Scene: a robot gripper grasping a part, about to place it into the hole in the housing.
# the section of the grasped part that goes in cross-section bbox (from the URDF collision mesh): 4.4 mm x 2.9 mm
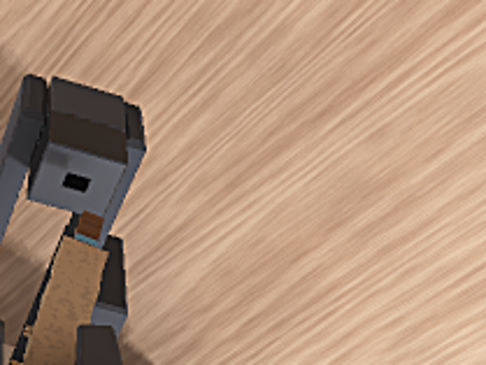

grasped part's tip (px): (91, 219)
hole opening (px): (76, 182)
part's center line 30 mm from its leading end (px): (61, 322)
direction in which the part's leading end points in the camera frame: [0.22, -0.59, 0.78]
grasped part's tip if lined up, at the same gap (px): (75, 218)
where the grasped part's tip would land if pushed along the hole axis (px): (91, 183)
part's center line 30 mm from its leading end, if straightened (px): (92, 326)
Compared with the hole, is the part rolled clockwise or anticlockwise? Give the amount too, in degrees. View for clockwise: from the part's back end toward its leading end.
Hard to tell from this view: somewhere between 22 degrees clockwise and 9 degrees anticlockwise. A closer look or another angle would help.
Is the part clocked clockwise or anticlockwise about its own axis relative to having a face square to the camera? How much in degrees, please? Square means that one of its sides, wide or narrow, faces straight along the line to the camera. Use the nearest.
Unclear from this view: somewhere between 15 degrees clockwise and 17 degrees anticlockwise. A closer look or another angle would help.
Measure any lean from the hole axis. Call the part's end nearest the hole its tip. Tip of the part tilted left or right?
Right
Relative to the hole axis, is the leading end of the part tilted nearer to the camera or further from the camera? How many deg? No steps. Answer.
0 degrees
